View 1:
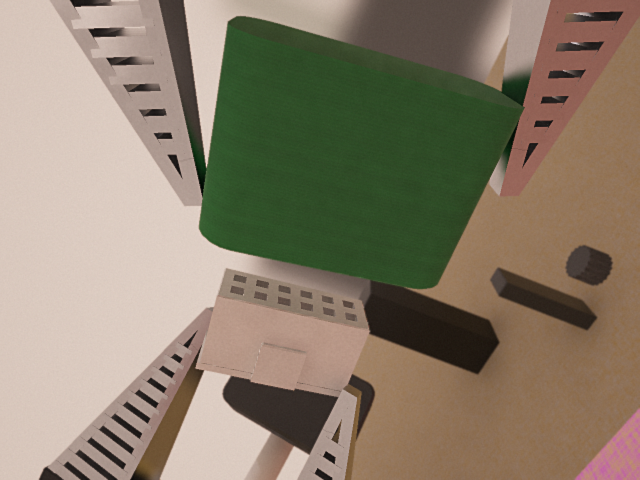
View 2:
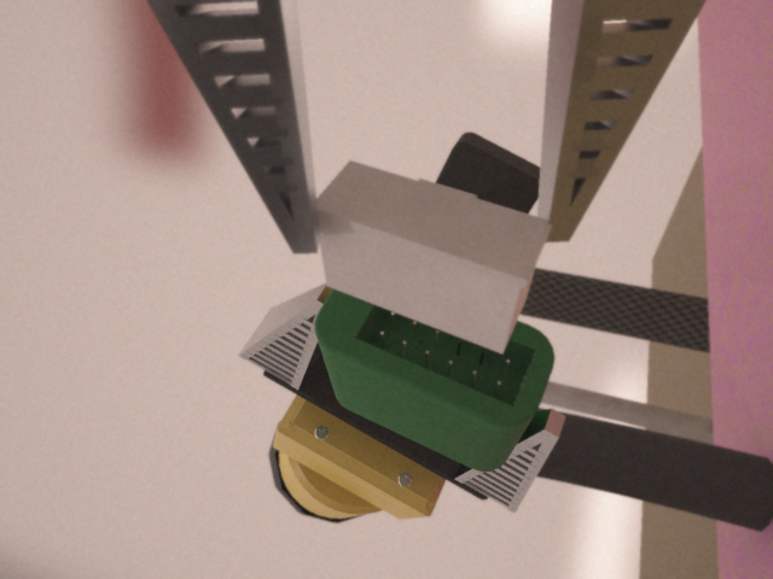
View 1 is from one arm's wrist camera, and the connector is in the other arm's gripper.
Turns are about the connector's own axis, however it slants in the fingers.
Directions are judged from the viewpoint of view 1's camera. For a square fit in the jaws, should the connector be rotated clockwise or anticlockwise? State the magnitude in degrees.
Clockwise, 28.2°
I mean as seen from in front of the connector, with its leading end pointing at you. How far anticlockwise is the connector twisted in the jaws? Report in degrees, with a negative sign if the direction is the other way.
28.2
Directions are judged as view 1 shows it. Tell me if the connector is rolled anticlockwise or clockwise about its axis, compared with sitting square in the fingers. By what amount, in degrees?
Anticlockwise, 28.2°
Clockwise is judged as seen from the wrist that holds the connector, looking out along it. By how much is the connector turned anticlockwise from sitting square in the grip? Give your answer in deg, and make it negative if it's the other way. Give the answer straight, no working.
-28.2
